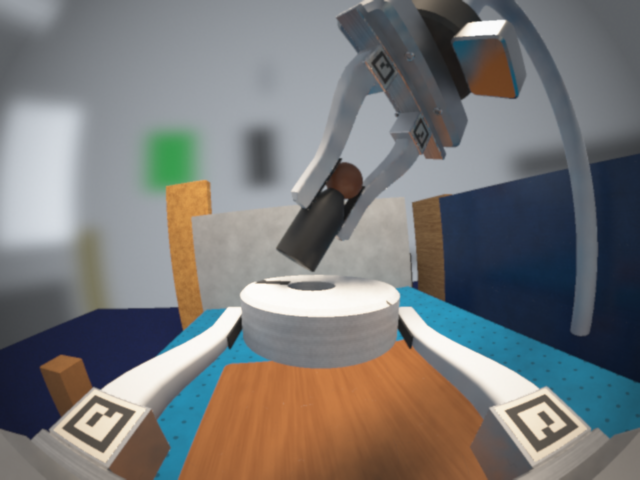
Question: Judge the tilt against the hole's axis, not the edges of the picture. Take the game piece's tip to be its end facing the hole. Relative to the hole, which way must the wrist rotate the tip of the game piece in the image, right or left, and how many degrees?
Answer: Right, 31 degrees

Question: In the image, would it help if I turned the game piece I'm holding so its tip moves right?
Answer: Yes

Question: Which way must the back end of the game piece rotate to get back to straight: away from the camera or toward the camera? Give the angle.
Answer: Toward the camera, 11°

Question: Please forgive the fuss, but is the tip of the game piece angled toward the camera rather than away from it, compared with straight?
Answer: Yes

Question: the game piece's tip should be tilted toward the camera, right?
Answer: no

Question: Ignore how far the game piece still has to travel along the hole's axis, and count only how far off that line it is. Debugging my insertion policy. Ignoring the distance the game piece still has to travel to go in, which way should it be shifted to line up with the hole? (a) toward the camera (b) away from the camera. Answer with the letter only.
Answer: a

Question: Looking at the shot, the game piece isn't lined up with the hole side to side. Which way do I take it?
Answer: Right

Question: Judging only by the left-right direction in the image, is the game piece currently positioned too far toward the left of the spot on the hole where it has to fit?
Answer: Yes

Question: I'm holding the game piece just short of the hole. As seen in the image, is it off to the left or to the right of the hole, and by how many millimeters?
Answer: To the left, 6 mm
